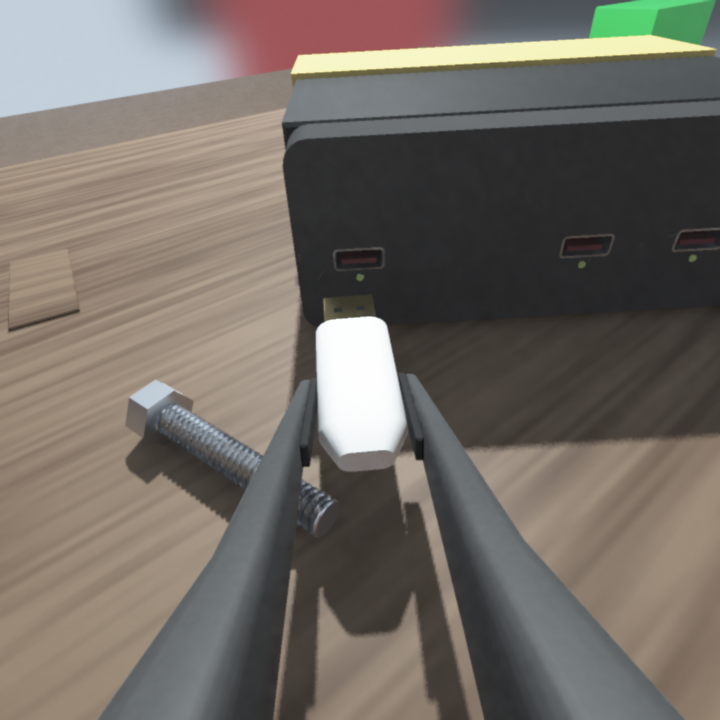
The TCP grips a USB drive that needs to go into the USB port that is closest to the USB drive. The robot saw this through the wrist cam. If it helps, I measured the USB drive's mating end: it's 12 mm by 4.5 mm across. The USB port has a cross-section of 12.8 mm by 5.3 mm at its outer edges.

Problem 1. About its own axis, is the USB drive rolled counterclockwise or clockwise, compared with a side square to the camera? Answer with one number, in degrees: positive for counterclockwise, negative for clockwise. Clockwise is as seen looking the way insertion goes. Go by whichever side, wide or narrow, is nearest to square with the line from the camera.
-2

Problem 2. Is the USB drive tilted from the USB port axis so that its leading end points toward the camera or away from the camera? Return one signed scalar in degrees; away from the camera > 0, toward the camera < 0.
-2

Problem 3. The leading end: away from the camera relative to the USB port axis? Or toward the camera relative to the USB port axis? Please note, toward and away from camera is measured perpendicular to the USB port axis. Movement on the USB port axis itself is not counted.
away

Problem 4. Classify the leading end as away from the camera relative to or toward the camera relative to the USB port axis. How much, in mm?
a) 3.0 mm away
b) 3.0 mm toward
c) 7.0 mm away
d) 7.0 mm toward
a

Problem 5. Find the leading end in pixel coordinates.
(348, 303)

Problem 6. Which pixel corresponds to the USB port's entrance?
(359, 259)

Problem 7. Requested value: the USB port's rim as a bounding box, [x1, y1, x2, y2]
[334, 248, 382, 269]

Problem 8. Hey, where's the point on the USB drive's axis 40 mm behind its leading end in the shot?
(362, 425)

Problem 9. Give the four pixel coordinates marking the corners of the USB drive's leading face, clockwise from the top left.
(323, 297), (372, 293), (372, 308), (324, 312)

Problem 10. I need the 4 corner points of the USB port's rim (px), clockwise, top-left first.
(334, 251), (382, 248), (382, 266), (336, 269)

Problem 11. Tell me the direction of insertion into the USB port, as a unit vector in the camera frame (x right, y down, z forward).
[-0.04, -0.64, 0.77]

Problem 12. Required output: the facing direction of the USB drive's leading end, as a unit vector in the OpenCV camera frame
[-0.08, -0.66, 0.75]

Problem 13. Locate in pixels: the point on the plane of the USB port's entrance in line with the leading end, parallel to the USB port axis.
(346, 269)
